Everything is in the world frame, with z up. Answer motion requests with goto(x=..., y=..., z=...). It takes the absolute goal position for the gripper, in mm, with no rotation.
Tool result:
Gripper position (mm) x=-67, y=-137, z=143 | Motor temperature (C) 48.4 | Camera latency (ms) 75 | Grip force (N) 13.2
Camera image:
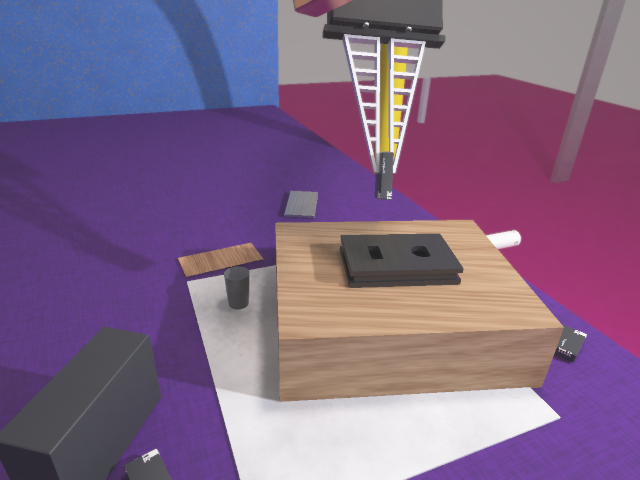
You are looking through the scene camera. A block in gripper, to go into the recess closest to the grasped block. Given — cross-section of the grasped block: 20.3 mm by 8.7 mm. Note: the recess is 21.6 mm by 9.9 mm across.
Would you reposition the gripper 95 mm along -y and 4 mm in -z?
goto(x=-67, y=-232, z=139)
